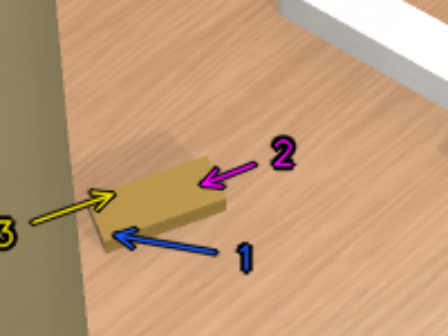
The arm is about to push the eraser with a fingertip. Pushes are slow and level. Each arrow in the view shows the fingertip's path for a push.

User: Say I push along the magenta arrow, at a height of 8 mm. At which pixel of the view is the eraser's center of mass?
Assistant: [156, 204]

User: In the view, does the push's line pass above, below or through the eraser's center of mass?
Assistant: Through it

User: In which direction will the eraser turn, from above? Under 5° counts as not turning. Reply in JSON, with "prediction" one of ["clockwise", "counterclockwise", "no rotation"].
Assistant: {"prediction": "no rotation"}
